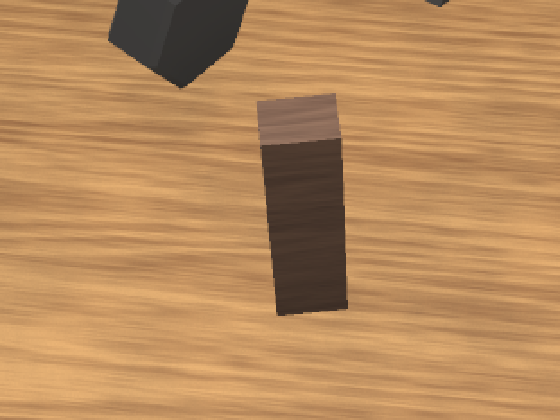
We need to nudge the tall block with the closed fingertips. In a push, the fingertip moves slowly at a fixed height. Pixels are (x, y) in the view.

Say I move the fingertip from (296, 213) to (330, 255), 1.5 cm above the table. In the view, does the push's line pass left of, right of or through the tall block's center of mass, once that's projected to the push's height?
Right of it

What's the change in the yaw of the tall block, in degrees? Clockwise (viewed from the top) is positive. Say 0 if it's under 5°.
38
